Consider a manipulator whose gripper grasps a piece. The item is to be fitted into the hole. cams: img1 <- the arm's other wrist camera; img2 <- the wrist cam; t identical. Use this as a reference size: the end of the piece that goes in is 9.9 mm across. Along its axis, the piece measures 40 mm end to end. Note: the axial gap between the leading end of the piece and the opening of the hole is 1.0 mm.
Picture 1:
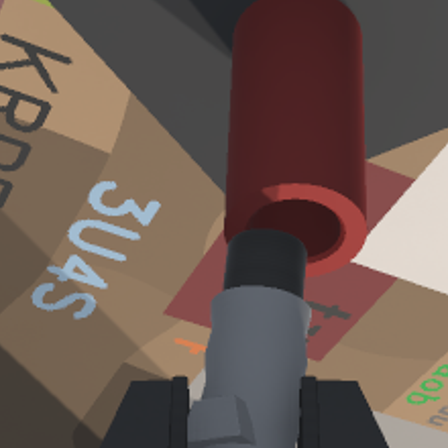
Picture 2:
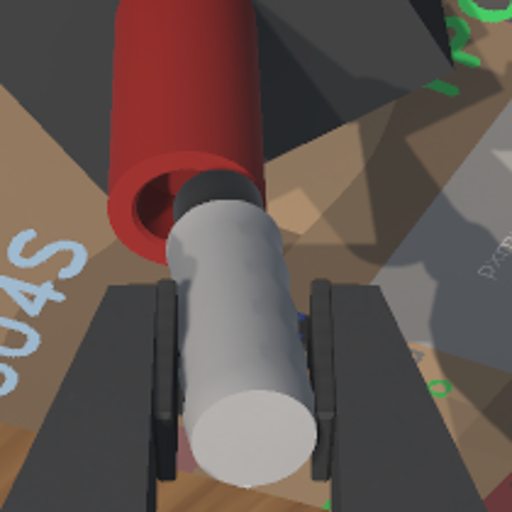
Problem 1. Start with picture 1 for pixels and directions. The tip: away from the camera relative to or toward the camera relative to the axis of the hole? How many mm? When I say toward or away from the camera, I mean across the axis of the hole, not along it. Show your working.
Picture 1: tip at (267, 247), hole at (295, 233)
Picture 2: tip at (217, 205), hole at (187, 211)
Let g be the gap along the axis, d the offset away from picture 1's camera, and s the offset to the right in picture 1
s ≈ -3.4 mm
In picture 1 it looks 1.9 mm out along the axis: 0.76 g + 0.65 d + 0.01 s = 1.9
In picture 2 it looks -0.6 mm out along the axis: 0.69 g - 0.73 d + 0.02 s = -0.6
Solving: g = 1.1 mm, d = 1.7 mm
Answer: away, 1.7 mm
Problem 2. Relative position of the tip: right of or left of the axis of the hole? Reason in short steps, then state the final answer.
Tip at (267, 247), hole at (295, 233)
Gap along the axis ≈ 1.0 mm
Pushed straight in, it lands at (267, 241)
Its miss has a component of 27.4 px left
Scale that way ≈ 8.05 px/mm
Offset = 27.4 / 8.05 = 3.4 mm
Answer: left
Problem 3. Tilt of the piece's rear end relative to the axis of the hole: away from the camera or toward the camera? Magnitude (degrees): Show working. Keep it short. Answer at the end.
If it were straight, the piece would be seen about 50° from end-on
It's seen about 61° from end-on
Its rear end leans 61 - 50 = 11° away from the camera, so its tip points toward the camera
Answer: away, 11 deg
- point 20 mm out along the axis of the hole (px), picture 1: (293, 366)
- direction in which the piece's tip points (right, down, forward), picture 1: [0.10, -0.93, 0.35]
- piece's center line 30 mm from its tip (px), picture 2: (243, 374)
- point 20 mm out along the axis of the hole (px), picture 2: (188, 345)
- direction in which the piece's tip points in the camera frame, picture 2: [-0.10, -0.61, 0.78]
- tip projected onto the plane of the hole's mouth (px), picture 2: (217, 199)
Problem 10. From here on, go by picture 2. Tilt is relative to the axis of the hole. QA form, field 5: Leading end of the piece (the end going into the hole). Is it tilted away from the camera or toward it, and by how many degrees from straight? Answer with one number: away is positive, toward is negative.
11°
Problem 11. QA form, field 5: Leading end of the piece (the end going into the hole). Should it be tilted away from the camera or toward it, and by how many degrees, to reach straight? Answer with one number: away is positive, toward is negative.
-11°
